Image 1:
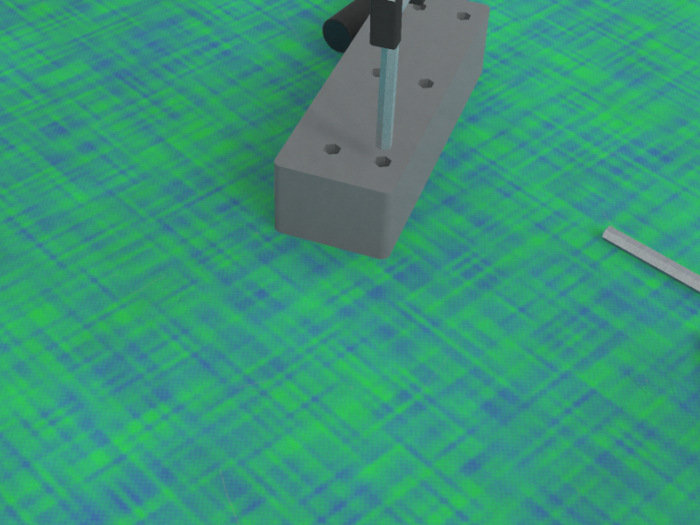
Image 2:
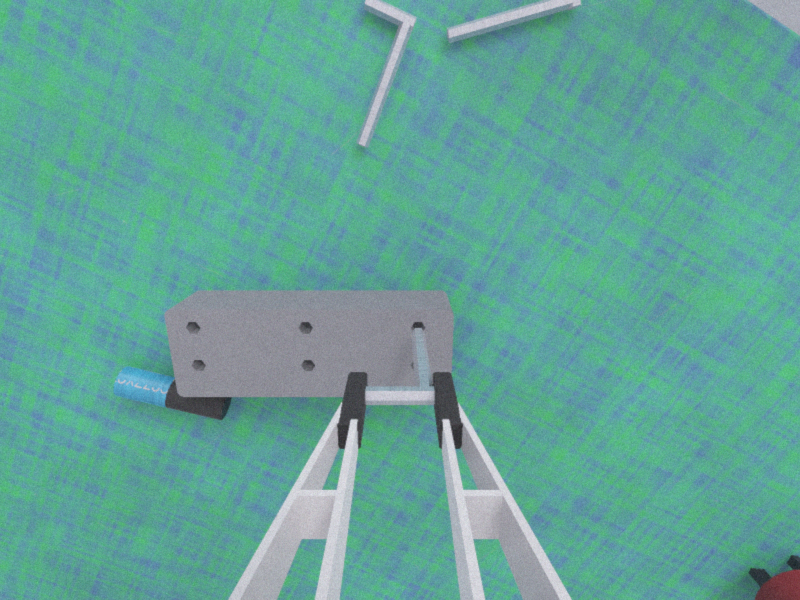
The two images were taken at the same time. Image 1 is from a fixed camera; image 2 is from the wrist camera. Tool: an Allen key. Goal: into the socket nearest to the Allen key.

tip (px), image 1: [383, 146]
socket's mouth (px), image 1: [382, 161]
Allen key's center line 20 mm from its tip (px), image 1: [387, 93]
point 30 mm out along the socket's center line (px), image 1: [387, 82]
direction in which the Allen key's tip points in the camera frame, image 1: [-0.03, 0.73, 0.68]
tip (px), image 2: [418, 333]
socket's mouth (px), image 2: [418, 327]
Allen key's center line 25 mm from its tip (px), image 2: [421, 360]
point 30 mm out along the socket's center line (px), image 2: [421, 359]
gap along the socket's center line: 6 mm
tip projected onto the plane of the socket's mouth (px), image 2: [417, 327]
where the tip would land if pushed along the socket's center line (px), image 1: [382, 161]
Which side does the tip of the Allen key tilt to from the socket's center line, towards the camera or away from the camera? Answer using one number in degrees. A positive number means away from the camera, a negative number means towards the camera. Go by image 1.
+0.1
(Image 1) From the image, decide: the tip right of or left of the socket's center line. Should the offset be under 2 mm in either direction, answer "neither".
neither
